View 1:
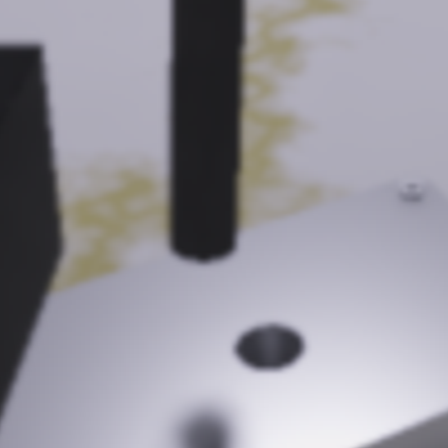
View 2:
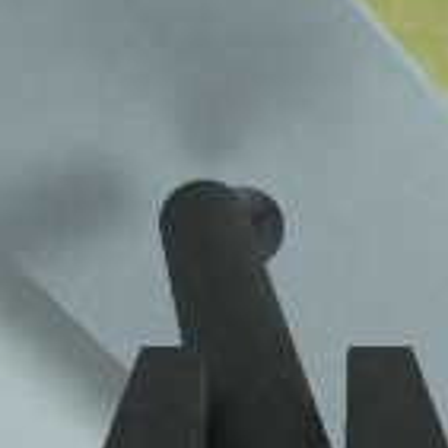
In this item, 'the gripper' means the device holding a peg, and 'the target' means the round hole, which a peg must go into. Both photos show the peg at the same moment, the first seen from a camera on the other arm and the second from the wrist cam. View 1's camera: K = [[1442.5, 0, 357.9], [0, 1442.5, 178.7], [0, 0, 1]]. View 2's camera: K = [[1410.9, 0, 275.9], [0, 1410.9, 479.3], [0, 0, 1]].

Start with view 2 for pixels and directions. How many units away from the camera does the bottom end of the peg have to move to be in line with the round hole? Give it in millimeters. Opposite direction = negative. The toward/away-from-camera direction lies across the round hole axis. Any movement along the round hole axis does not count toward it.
+8.2
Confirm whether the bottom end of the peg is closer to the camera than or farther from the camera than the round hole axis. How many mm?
Closer, 8.2 mm
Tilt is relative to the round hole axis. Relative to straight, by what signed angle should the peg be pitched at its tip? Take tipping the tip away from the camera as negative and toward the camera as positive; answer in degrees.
-3°
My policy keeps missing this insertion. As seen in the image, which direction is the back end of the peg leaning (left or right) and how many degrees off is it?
Right, 7 degrees
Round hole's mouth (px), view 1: (270, 347)
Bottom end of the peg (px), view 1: (203, 244)
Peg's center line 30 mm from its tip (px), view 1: (206, 74)
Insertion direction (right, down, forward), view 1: [0.01, 0.81, 0.58]
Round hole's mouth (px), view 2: (241, 228)
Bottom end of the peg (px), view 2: (203, 222)
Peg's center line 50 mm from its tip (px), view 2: (254, 407)
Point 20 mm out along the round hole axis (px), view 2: (242, 275)
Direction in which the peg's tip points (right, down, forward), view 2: [-0.14, -0.50, 0.85]
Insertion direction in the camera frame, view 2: [-0.03, -0.46, 0.89]
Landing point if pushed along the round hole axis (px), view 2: (206, 170)
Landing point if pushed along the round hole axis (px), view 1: (214, 358)
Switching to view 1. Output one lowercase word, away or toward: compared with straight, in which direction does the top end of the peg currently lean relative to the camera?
away
